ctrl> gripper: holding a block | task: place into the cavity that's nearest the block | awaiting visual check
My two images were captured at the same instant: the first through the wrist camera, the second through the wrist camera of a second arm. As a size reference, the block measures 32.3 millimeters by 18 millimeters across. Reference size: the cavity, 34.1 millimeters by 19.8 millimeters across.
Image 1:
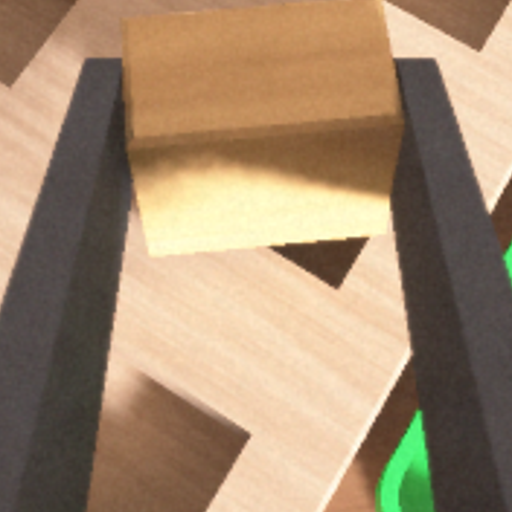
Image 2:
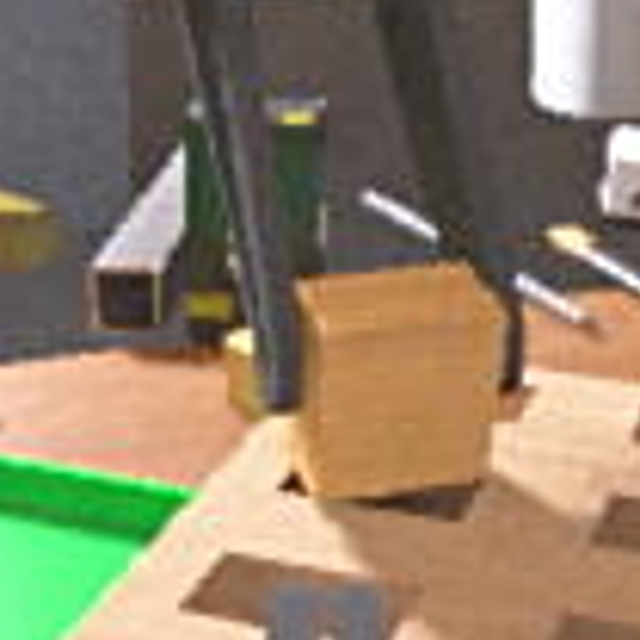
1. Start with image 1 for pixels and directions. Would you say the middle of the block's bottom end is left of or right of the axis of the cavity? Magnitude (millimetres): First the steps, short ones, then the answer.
Lower end at x=261, y=188, cavity at x=270, y=169
Gap along the axis ≈ 1.3 mm
Pushed straight in, it lands at x=261, y=190
Its miss has a component of 8.6 px left
Scale that way ≈ 7.0 px/mm
Offset = 8.6 / 7.0 = 1.2 mm
So: left, 1.2 mm
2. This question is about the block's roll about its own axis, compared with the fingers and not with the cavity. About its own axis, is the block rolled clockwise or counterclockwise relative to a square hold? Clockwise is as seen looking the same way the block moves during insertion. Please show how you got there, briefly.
Across its lower end, its midline runs from x=154, y=198 to x=368, y=178
Square in the fingers, that would run from x=154, y=188 to x=369, y=187
So it's rolled about 6° counterclockwise
So: counterclockwise
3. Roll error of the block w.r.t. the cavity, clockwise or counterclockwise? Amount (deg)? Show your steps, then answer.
Across its lower end, its midline runs from x=154, y=198 to x=368, y=178
Matched to the cavity, that would run from x=172, y=137 to x=355, y=241
So it's rolled about 38° counterclockwise
So: counterclockwise, 38 deg
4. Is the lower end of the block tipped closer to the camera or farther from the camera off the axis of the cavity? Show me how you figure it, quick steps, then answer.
Lower end at x=261, y=188
30 mm back along its center line: x=259, y=85
If it were straight, that would be at x=261, y=117
The difference has a component of 32.5 px farther from the camera
At about 7.74 px/mm, that's 32.5 / 7.74 = 4.2 mm
Its top leans asin(4.2 / 30) = 8° that way, so its lower end points closer to the camera
So: closer
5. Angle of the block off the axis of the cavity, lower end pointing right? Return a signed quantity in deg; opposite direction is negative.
1
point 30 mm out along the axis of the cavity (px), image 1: x=272, y=95
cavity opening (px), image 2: x=382, y=482
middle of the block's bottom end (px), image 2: x=385, y=466
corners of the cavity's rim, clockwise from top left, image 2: x=311, y=445, x=489, y=473, x=460, y=523, x=272, y=491
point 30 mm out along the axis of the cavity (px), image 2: x=386, y=323
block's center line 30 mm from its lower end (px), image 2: x=397, y=318
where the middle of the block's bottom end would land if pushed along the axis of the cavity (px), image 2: x=384, y=473
